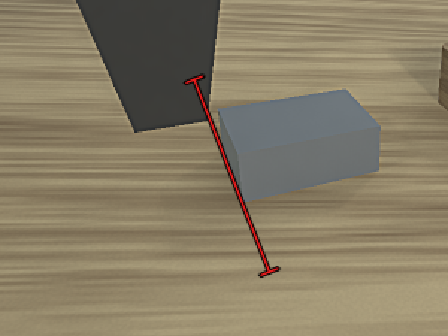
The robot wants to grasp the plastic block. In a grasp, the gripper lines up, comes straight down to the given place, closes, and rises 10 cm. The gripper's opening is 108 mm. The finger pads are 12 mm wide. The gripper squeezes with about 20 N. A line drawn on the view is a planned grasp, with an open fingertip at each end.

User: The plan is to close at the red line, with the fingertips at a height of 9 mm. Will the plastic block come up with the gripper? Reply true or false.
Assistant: true
